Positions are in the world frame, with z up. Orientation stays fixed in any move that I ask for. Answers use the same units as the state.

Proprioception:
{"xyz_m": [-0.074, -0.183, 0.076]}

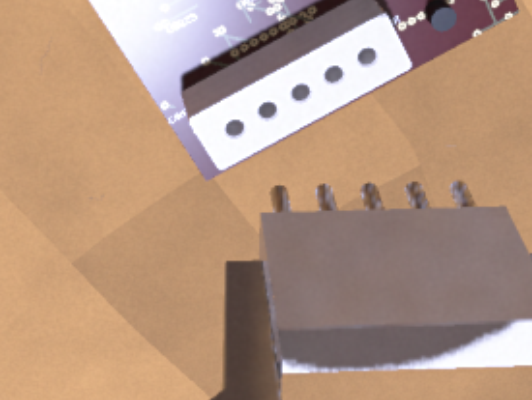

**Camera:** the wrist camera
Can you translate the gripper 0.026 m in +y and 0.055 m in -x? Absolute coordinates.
[-0.129, -0.157, 0.076]

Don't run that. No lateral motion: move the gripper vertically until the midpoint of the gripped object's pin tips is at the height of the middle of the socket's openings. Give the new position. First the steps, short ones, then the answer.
Now at [-0.074, -0.183, 0.076]
Move by [0.000, 0.000, -0.039]
x: -0.074 + 0.000 = -0.074
y: -0.183 + 0.000 = -0.183
z: 0.076 - 0.039 = 0.037
Final answer: [-0.074, -0.183, 0.037]
